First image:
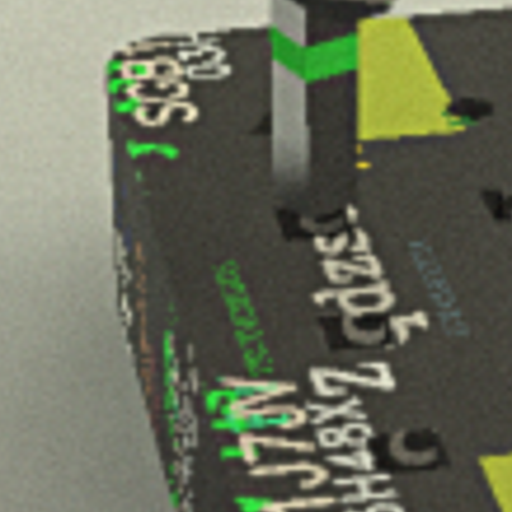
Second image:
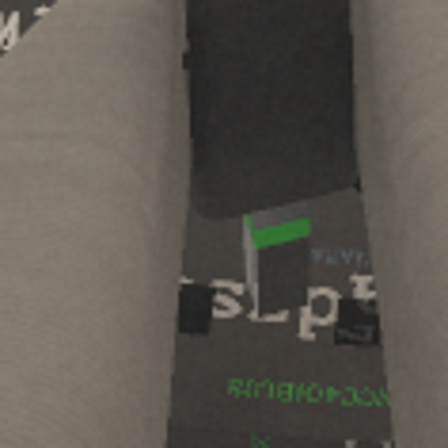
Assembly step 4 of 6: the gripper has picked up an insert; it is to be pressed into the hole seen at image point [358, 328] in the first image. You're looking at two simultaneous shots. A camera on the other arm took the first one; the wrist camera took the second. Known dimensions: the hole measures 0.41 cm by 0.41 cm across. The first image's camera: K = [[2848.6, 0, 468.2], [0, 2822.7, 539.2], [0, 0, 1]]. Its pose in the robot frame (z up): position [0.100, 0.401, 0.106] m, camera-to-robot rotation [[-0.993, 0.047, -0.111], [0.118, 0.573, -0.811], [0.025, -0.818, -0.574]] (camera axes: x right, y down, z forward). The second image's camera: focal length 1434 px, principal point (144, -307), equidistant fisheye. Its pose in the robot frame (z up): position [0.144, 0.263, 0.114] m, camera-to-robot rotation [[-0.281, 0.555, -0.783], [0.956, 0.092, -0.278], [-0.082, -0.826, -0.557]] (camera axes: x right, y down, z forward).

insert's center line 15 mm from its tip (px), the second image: (273, 169)
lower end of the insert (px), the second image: (277, 292)
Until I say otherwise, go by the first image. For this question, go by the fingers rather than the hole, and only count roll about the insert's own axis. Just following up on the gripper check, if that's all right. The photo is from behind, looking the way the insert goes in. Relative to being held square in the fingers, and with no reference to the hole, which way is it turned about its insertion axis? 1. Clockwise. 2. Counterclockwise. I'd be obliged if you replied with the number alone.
2
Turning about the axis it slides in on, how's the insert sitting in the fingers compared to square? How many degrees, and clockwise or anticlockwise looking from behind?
15 degrees anticlockwise
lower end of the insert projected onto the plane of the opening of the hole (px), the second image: (277, 330)
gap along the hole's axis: 5.4 mm
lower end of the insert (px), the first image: (316, 201)
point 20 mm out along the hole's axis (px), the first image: (359, 21)
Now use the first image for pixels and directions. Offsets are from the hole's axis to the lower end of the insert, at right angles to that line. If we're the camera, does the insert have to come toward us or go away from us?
toward us
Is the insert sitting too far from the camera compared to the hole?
Yes
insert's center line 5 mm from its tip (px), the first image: (316, 126)
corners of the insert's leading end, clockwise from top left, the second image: (245, 278), (294, 265), (309, 306), (258, 319)
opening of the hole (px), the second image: (363, 321)
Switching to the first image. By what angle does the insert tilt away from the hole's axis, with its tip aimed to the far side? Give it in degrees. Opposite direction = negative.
0
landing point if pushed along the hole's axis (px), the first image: (317, 279)
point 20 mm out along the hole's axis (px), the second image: (373, 163)
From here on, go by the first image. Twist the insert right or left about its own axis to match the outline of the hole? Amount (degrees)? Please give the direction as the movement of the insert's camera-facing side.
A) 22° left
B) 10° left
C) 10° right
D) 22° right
A
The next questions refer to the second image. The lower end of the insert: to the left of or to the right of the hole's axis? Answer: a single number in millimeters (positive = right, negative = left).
-6.4
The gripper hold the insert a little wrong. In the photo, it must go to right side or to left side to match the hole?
Right side
